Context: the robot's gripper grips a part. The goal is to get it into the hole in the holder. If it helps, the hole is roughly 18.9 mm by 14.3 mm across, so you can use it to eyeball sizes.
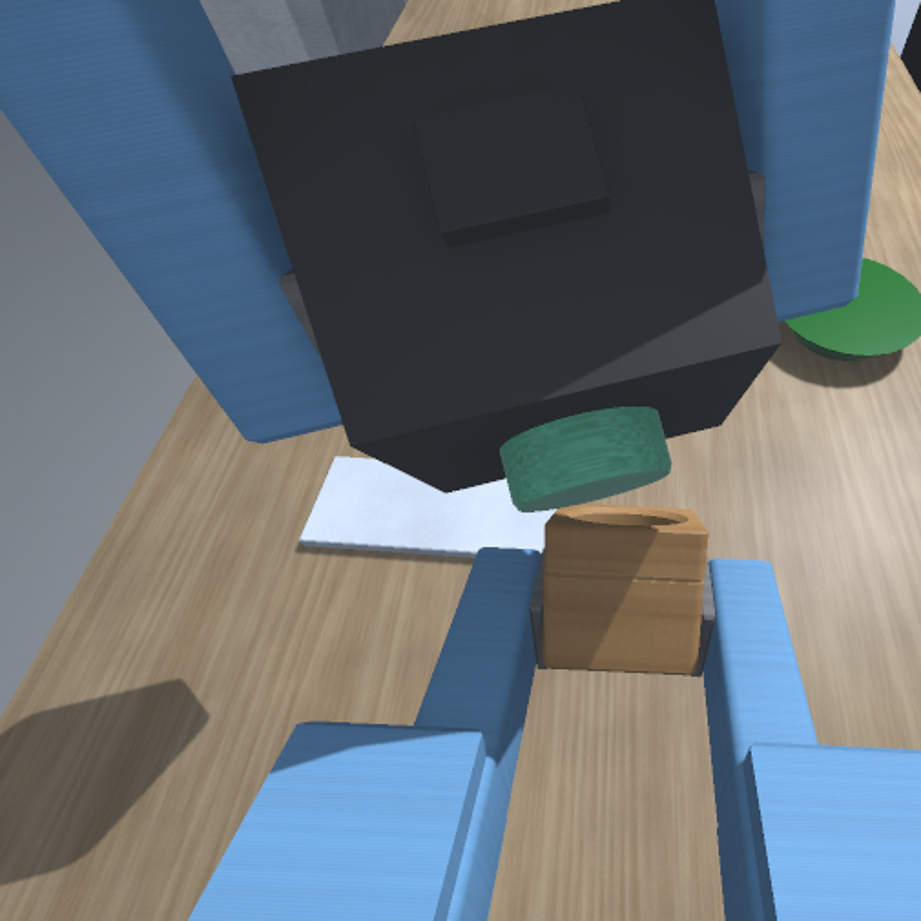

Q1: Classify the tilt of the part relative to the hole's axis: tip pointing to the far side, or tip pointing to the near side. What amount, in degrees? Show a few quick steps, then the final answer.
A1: If it were straight, the part would be seen about 82° from end-on
It's seen about 99° from end-on
Its tail end leans 99 - 82 = 17° to the far side, so its tip points to the near side
Final answer: 17° to the near side
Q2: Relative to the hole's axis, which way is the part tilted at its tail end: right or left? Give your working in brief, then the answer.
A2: Tip at (595, 491)
30 mm back along its center line: (528, 233)
If it were straight, that would be at (606, 177)
The difference has a component of 85.5 px left
At about 9.75 px/mm, that's 85.5 / 9.75 = 8.8 mm
Its tail end leans asin(8.8 / 30) = 17° that way, so its tip points right
Final answer: Left
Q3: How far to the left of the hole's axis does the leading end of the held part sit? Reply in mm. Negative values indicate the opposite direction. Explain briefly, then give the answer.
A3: Tip at (595, 491), hole at (627, 515)
Gap along the axis ≈ 8.3 mm
Pushed straight in, it lands at (592, 566)
Its miss has a component of 31.1 px left
Scale that way ≈ 7.14 px/mm
Offset = 31.1 / 7.14 = 4.4 mm
Final answer: 4.4
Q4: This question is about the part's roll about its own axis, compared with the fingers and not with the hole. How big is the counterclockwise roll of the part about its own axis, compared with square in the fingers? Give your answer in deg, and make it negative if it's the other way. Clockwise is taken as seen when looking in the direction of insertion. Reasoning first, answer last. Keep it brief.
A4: Across its tip, its midline runs from (519, 510) to (668, 473)
Square in the fingers, that would run from (519, 510) to (668, 473)
So it's rolled about 0°
Final answer: 0
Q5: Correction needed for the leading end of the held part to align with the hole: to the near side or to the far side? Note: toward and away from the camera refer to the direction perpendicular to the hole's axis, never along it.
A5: Far side
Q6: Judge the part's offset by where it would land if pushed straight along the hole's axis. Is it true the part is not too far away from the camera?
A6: Yes
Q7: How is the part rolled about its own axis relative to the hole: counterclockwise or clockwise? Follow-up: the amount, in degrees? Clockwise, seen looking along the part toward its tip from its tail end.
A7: 4° counterclockwise
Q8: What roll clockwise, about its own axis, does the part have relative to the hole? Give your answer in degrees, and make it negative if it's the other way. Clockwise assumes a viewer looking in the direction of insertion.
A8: -4
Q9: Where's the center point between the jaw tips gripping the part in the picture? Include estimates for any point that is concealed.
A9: (557, 348)
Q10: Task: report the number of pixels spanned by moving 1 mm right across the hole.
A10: 5.9
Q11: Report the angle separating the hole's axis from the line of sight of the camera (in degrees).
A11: 79
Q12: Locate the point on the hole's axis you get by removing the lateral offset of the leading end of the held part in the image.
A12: (629, 466)
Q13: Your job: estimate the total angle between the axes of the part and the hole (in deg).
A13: 24
